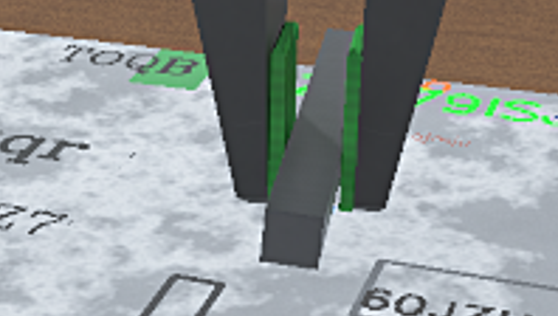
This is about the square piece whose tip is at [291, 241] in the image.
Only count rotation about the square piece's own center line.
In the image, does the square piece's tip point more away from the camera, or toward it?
toward
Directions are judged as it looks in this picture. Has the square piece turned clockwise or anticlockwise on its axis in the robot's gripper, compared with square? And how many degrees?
5° clockwise
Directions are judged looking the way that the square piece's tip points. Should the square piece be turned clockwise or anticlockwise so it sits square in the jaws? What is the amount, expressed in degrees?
5° clockwise
